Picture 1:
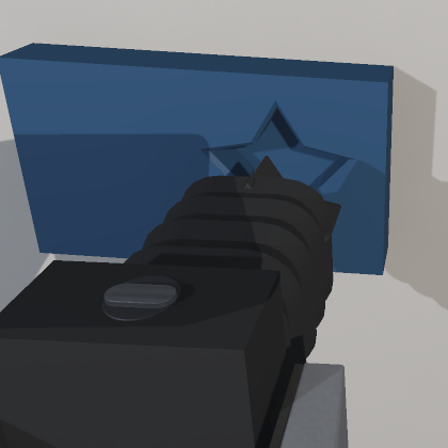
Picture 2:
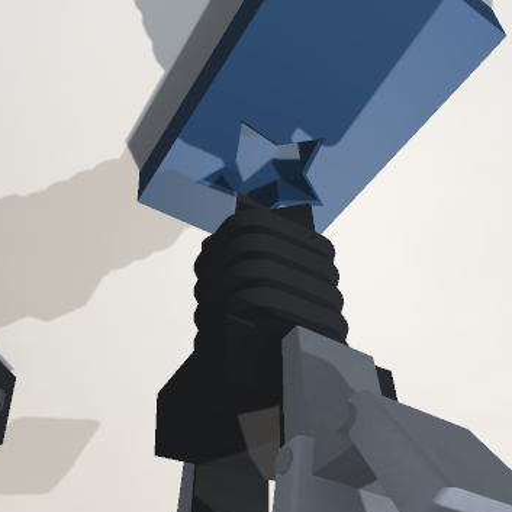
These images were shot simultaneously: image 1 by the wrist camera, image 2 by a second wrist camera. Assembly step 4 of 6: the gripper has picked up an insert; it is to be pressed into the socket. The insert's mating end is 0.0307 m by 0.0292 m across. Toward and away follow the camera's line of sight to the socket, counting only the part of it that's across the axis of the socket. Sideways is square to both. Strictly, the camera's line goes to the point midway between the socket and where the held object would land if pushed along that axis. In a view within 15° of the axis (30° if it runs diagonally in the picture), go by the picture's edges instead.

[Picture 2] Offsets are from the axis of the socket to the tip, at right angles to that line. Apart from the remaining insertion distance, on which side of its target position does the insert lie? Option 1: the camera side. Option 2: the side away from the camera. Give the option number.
2

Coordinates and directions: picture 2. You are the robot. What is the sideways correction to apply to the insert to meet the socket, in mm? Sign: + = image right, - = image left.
+2.7 mm
